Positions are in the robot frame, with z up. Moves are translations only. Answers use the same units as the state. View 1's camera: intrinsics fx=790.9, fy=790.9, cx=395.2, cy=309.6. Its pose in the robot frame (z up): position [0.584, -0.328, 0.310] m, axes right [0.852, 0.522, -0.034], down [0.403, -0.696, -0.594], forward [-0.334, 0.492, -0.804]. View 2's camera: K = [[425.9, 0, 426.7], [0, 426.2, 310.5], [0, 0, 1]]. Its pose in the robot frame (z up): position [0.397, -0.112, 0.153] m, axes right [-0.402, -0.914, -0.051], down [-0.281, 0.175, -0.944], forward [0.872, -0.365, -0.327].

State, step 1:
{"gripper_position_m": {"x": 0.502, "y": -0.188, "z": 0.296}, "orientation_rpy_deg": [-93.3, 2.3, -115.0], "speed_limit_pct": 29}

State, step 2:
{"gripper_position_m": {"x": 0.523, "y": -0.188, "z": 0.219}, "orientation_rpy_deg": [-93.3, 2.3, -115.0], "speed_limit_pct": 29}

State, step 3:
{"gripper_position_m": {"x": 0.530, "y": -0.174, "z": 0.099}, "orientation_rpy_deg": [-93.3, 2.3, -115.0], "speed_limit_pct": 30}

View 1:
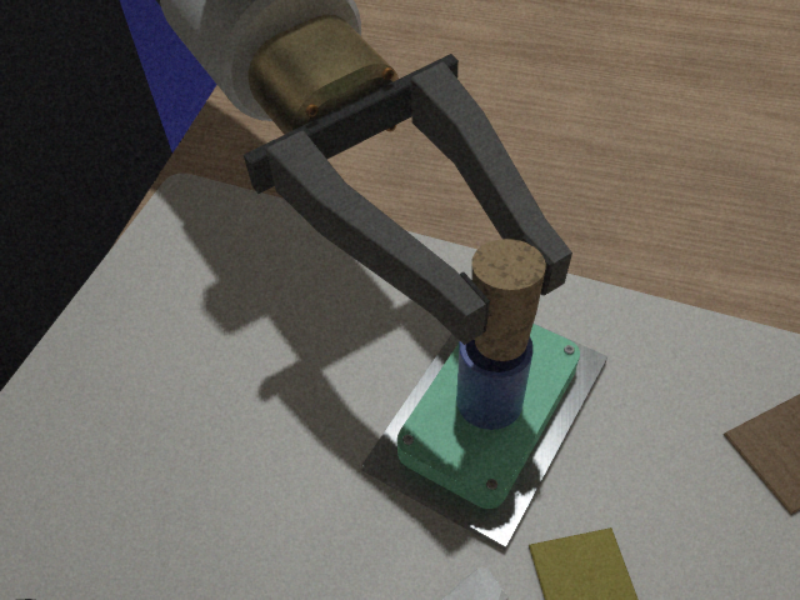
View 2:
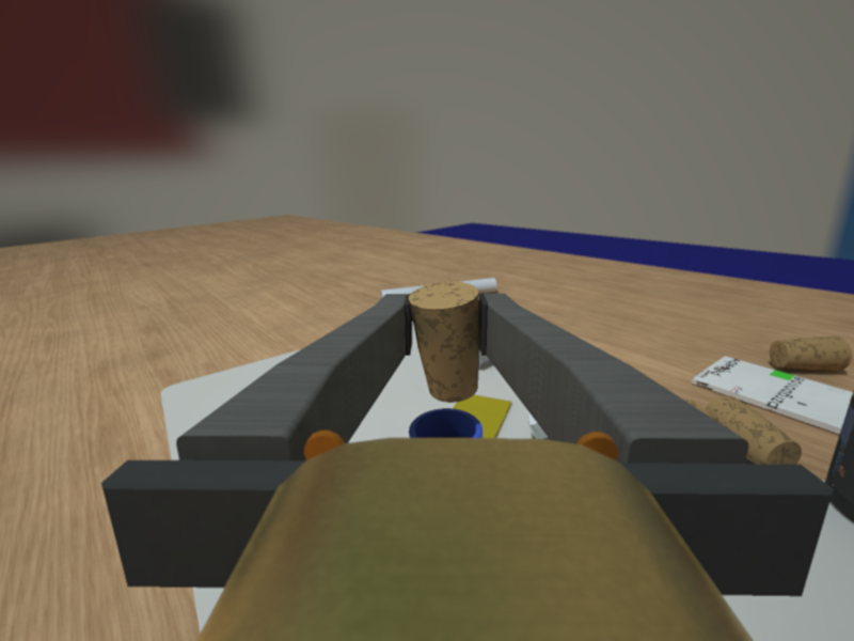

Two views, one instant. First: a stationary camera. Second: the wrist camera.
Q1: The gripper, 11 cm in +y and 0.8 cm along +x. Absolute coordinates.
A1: {"x": 0.538, "y": -0.064, "z": 0.099}
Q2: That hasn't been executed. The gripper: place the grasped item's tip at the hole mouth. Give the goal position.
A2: {"x": 0.526, "y": -0.168, "z": 0.085}
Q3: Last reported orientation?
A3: [-93.3, 2.3, -115.0]
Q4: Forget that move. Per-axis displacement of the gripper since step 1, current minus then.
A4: {"x": 0.028, "y": 0.014, "z": -0.197}
